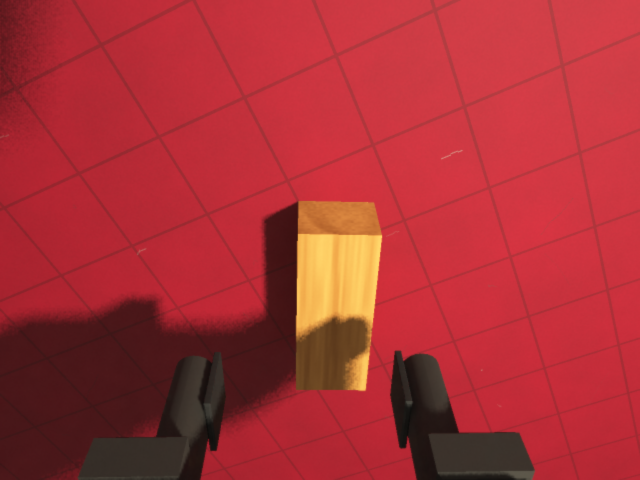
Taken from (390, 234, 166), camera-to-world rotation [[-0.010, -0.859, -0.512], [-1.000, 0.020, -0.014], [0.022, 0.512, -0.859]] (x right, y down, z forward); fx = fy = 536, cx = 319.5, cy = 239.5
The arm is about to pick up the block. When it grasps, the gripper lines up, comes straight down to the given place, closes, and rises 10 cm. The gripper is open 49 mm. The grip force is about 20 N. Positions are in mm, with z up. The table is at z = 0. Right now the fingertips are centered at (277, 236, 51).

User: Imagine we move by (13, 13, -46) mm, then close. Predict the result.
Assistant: A finger hits the block on the way in.

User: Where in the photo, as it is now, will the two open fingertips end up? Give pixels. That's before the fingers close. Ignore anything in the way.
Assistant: (199, 252) and (338, 251)

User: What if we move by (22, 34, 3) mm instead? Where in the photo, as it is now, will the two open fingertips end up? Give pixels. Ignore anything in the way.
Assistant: (85, 325) and (272, 324)

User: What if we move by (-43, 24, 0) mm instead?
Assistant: (165, 470) and (313, 468)

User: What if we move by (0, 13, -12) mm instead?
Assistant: (185, 347) and (344, 346)

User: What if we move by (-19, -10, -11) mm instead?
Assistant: (265, 391) and (415, 390)

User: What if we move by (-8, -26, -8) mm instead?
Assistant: (313, 372) and (469, 370)
